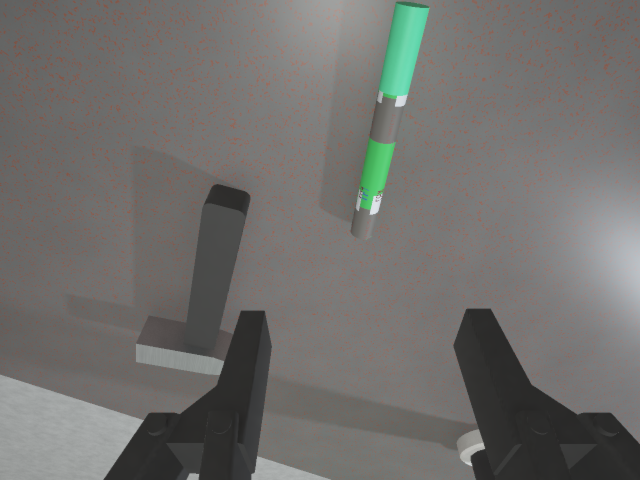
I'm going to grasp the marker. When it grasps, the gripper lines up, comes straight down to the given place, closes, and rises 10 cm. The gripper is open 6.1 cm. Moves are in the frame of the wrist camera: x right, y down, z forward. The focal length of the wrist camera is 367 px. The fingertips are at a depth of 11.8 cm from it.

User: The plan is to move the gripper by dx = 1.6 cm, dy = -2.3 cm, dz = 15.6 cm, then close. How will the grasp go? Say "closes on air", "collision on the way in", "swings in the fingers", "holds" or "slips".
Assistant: closes on air

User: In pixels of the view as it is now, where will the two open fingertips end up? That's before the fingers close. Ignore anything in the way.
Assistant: [319, 248] and [401, 246]

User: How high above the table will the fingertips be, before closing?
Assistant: 0.8 cm

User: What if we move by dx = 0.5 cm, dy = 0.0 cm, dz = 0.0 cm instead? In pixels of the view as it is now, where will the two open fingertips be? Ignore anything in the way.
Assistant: [284, 329] and [475, 328]

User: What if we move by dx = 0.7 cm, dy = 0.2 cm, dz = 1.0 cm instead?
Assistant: [293, 329] and [469, 328]

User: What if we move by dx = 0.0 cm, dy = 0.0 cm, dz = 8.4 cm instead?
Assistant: [289, 292] and [400, 291]

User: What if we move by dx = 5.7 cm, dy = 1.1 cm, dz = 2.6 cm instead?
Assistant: [422, 340] and [579, 339]

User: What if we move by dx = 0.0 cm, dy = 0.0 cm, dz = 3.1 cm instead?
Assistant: [279, 311] and [430, 310]

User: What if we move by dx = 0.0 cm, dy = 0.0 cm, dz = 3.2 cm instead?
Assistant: [279, 310] and [429, 309]

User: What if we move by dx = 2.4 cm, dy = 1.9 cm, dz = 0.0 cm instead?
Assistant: [343, 388] and [534, 388]
